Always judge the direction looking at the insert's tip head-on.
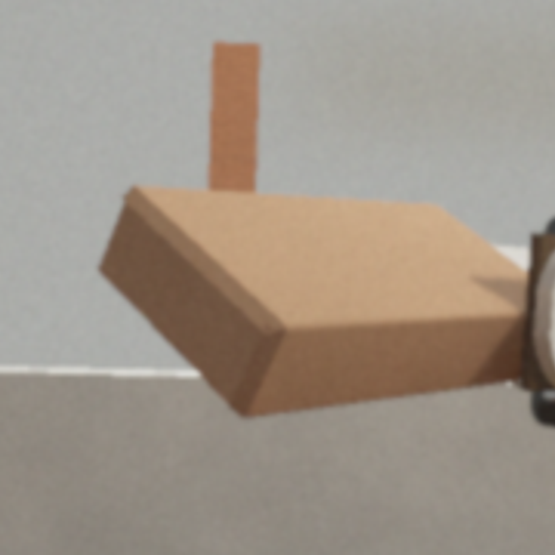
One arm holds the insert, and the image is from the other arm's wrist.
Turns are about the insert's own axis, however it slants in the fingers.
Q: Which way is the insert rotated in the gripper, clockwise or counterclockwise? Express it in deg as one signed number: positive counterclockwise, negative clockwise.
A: -30
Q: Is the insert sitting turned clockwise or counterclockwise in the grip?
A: clockwise
